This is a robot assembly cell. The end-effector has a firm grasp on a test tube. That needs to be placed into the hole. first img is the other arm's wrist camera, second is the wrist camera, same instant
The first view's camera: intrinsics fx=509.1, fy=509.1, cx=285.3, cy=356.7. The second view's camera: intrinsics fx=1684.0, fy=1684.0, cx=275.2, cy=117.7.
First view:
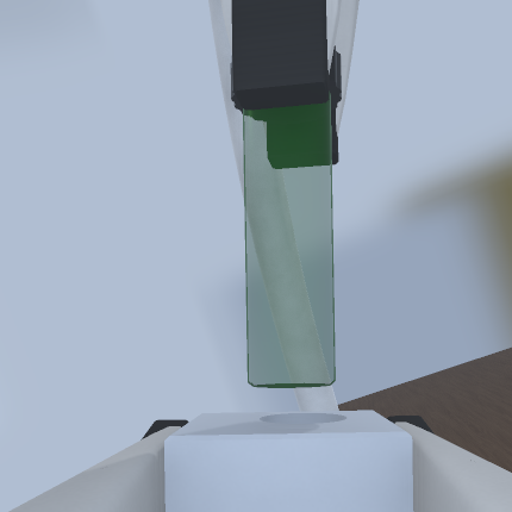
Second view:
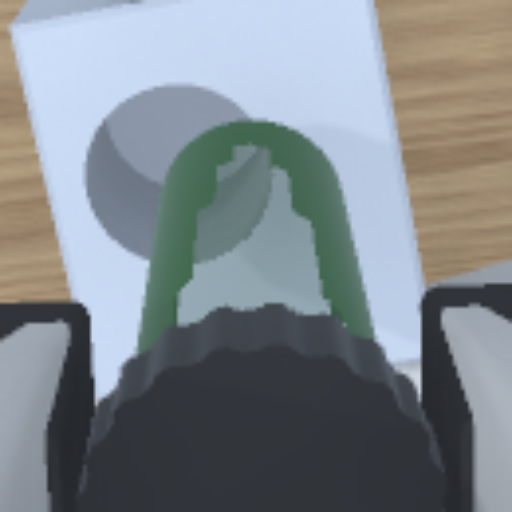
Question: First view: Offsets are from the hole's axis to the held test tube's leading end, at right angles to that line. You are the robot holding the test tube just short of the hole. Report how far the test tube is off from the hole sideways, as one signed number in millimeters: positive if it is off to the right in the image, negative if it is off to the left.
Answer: -2.7 mm
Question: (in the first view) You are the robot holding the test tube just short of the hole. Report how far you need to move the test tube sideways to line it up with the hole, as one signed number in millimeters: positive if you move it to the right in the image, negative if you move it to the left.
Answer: +2.7 mm
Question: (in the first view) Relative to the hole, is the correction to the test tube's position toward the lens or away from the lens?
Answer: Away from the lens
